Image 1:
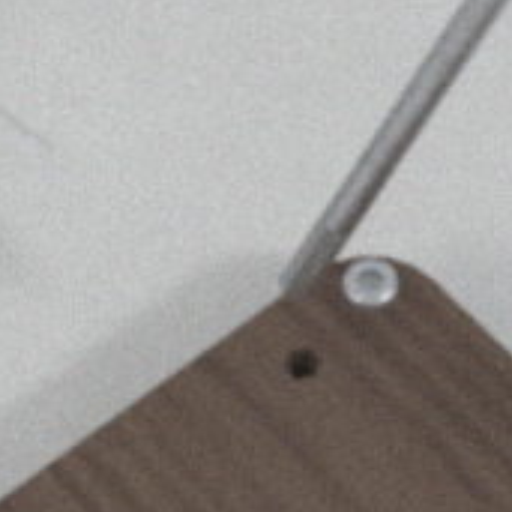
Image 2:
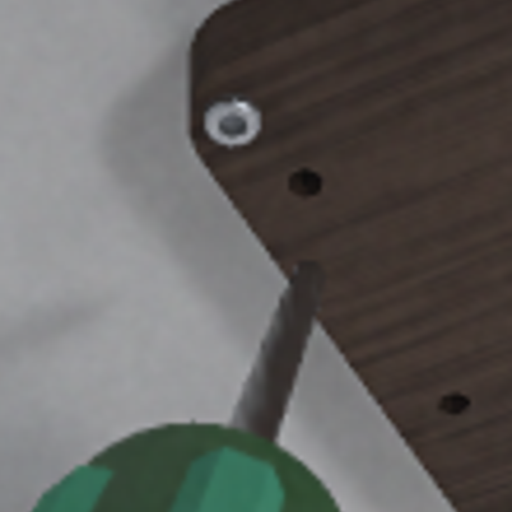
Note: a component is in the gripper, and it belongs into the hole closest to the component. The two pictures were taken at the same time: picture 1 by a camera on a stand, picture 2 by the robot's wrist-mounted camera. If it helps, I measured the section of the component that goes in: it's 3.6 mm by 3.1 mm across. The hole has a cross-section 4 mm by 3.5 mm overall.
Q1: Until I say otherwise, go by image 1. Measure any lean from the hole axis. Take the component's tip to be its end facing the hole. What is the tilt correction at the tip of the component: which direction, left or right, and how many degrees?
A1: Right, 31.1°
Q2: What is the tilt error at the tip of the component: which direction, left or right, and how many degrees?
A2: Left, 31.1°
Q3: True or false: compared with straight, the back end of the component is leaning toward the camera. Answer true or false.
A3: false
